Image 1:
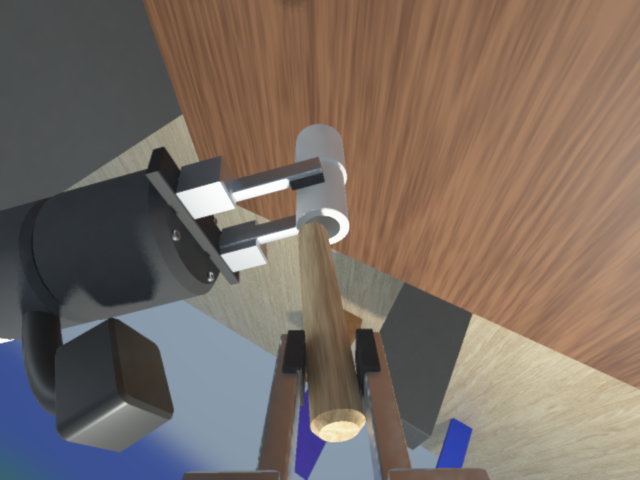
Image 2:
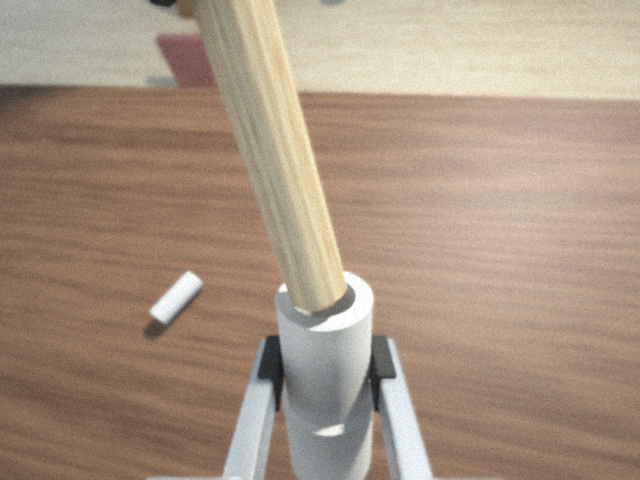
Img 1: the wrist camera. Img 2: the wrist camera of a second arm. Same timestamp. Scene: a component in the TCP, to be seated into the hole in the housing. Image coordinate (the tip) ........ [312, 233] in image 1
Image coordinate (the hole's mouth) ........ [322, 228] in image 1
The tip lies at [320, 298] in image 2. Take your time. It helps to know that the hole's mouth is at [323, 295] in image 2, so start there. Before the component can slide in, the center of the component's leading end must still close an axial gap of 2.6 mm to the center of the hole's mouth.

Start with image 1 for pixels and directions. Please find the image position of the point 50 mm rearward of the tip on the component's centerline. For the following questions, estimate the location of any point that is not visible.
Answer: [323, 314]
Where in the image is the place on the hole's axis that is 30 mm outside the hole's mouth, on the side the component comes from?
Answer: [324, 282]
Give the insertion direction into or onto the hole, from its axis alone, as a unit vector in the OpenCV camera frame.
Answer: [-0.03, -0.75, 0.66]
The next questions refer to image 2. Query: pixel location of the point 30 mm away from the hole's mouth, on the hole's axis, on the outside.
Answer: [318, 183]
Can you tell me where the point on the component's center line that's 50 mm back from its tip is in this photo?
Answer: [254, 76]
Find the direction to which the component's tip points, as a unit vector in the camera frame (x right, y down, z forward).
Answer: [0.25, 0.90, 0.35]
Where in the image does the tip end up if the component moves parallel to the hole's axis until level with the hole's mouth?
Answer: [320, 307]
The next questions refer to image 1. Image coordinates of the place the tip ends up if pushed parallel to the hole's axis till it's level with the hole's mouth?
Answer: [312, 228]
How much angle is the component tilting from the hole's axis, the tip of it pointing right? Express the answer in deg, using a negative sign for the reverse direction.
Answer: -4.2
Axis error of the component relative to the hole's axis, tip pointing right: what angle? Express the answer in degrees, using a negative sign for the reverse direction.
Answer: -4.2
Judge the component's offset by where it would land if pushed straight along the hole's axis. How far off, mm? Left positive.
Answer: 5 mm
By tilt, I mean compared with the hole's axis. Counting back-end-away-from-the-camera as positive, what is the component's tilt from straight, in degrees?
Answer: -13.5 degrees
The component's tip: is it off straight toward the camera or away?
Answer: Away, by 13.5°.
